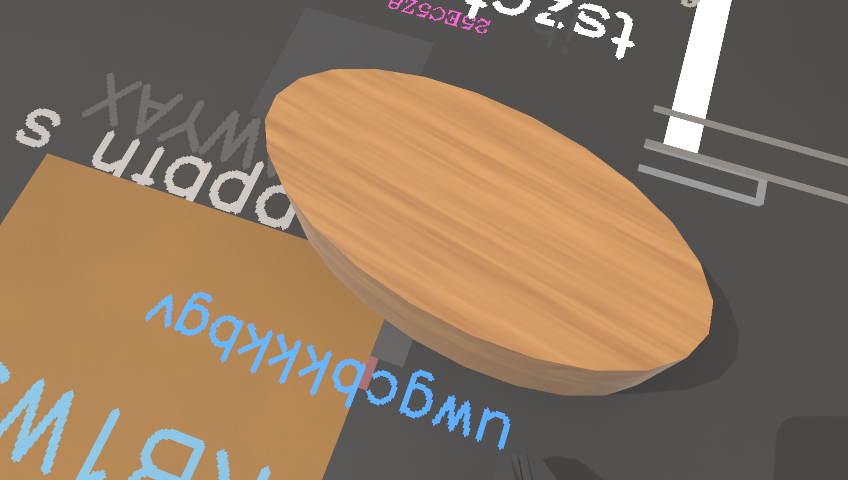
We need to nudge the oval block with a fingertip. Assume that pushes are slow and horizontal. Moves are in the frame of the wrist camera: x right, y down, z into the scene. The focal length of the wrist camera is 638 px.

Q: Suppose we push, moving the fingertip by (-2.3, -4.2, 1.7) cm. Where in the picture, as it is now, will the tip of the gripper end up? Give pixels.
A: (401, 262)

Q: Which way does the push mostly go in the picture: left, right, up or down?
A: up

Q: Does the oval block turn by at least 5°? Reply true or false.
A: true

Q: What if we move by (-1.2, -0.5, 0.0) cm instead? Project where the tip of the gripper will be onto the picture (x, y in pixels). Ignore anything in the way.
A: (452, 454)
